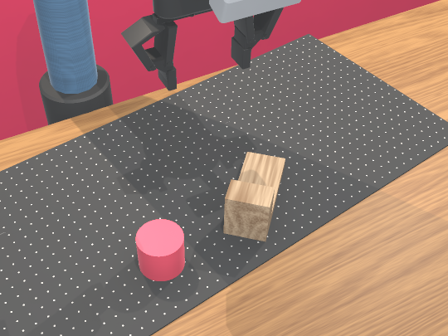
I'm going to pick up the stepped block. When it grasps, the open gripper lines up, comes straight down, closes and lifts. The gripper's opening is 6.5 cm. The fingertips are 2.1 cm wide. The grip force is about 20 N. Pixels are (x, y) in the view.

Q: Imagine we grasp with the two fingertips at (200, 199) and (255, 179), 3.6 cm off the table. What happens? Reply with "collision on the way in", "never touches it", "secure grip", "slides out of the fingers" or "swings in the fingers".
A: slides out of the fingers
